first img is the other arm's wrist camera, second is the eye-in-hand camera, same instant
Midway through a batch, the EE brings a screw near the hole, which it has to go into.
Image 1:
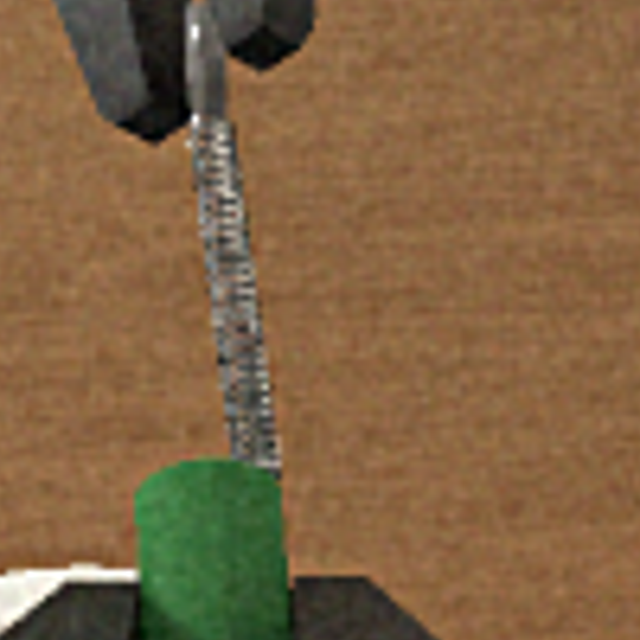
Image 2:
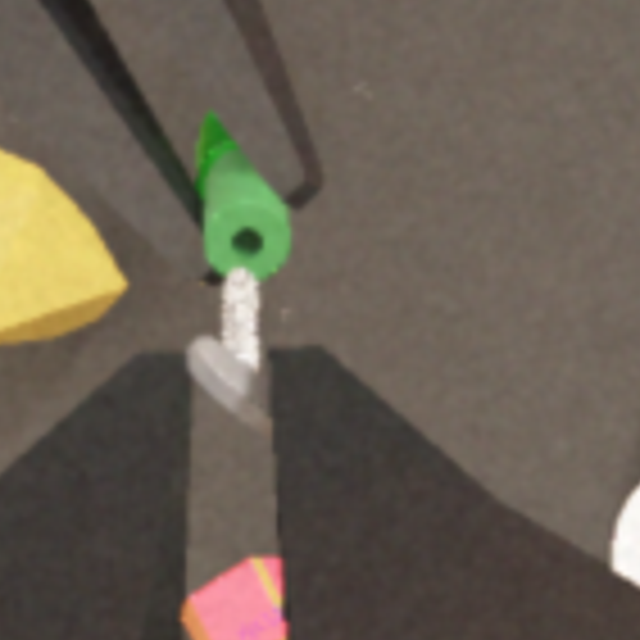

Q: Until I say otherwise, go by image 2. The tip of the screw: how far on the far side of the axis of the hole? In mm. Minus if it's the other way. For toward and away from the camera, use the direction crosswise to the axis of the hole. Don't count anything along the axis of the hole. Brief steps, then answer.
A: Image 2: tip at [240, 283], hole at [247, 242]
Image 1: tip at [258, 479], hole at [207, 492]
Let g be the gap along the axis, d the offset away from image 2's camera, and s the offset to the right in image 2
s ≈ -1.0 mm
In image 2 it looks 5.2 mm out along the axis: 0.34 g + 0.94 d + 0.01 s = 5.2
In image 1 it looks 0.7 mm out along the axis: 0.87 g - 0.35 d - 0.34 s = 0.7
Solving: g = 2.3 mm, d = 4.7 mm
=> 4.7
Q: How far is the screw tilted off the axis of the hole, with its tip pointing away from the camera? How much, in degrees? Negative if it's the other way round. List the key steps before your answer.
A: If it were straight, the screw would be seen about 21° from end-on
It's seen about 17° from end-on
Its rear end leans 21 - 17 = 4° towards the camera, so its tip points away from the camera
=> 4
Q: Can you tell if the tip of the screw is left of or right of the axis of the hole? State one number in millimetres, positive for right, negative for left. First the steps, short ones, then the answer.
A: Tip at [240, 283], hole at [247, 242]
Gap along the axis ≈ 2.3 mm
Pushed straight in, it lands at [240, 277]
Its miss has a component of 7.7 px left
Scale that way ≈ 7.72 px/mm
Offset = 7.7 / 7.72 = 1.0 mm
=> -1.0
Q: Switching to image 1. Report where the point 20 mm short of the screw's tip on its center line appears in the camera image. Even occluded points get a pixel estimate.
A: [229, 260]
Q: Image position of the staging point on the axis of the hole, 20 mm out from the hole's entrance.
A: [192, 274]
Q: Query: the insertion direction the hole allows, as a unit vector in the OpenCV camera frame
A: [0.08, 0.90, -0.42]
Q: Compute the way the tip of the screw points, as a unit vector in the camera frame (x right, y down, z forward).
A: [0.13, 0.92, -0.37]
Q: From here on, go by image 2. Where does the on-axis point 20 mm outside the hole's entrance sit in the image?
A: [248, 300]
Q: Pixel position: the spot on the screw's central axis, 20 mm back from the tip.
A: [240, 333]
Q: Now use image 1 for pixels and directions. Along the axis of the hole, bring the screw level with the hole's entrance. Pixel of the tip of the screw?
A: [260, 505]
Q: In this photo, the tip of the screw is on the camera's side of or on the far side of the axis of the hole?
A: far side
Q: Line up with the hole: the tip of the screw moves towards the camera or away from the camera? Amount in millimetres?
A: 2.7 mm towards
